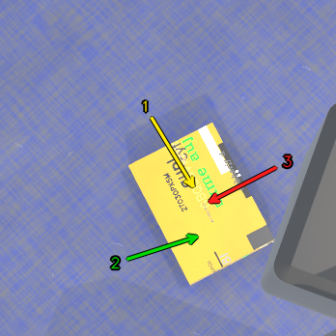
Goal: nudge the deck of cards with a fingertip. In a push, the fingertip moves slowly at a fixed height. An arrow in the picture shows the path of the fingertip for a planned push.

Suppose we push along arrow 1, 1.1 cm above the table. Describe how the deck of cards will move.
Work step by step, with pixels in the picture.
The push goes from (151, 118) to (192, 186).
In the picture, it goes mostly down.
The center of mass is at (201, 204).
The push's line passes through the center of mass.
Pushing down, through the center of mass, slides it with almost no turn.
Answer: It slides along with almost no turn.
